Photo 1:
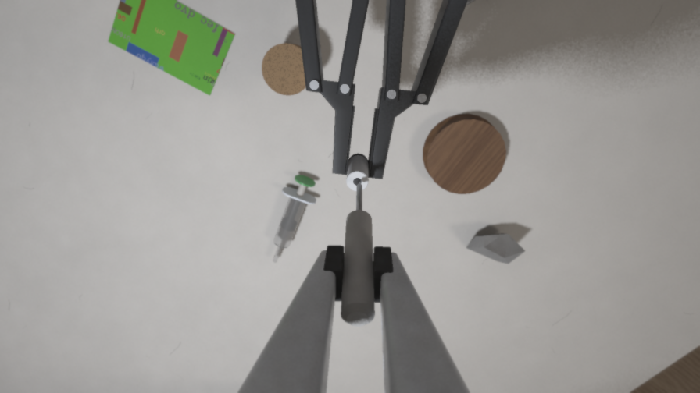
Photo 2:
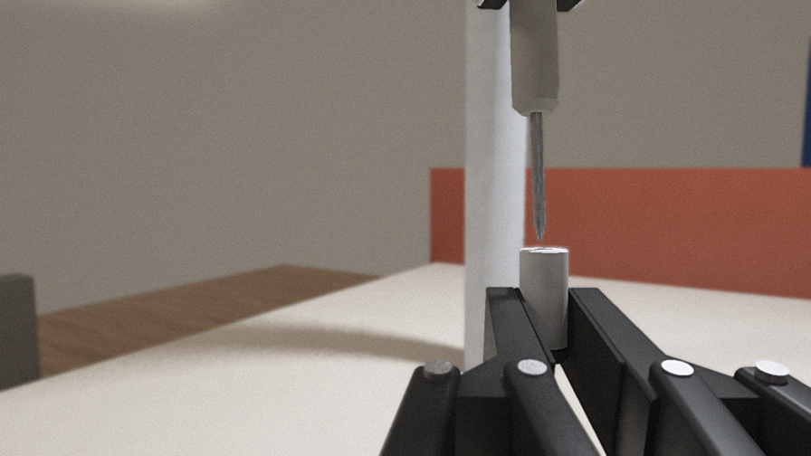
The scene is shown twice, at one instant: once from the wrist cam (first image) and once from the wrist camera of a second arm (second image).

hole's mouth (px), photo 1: (357, 181)
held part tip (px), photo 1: (359, 181)
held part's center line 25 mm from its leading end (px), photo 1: (359, 210)
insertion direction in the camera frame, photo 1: [0.03, -0.45, 0.89]
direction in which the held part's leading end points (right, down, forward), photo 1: [0.03, -0.54, 0.84]
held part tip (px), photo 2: (540, 242)
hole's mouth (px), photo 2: (543, 249)
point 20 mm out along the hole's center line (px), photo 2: (544, 162)
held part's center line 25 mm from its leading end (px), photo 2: (536, 135)
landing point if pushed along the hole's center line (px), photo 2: (540, 249)
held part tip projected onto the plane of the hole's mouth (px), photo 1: (359, 180)

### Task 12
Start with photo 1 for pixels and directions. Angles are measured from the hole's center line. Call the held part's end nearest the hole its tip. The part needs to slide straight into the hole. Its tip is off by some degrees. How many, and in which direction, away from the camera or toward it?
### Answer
6 degrees, toward the camera.

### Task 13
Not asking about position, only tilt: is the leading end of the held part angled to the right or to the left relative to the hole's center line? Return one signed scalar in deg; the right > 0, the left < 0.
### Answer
-1

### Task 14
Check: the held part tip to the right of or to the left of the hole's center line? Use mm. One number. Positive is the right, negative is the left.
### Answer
+1.1

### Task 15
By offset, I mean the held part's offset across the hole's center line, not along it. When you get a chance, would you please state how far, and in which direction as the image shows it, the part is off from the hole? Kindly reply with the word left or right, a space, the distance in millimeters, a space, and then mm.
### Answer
right 1.1 mm

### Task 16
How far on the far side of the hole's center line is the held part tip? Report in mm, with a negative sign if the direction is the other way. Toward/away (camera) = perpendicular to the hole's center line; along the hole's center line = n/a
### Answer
-0.7

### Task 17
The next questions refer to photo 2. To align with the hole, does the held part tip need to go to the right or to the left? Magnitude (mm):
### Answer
0.8 mm right

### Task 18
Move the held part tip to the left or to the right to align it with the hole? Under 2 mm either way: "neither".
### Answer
neither

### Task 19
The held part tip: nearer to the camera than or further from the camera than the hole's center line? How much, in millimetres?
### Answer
1.0 mm nearer

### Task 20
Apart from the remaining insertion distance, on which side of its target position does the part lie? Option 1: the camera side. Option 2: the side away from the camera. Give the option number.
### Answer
1
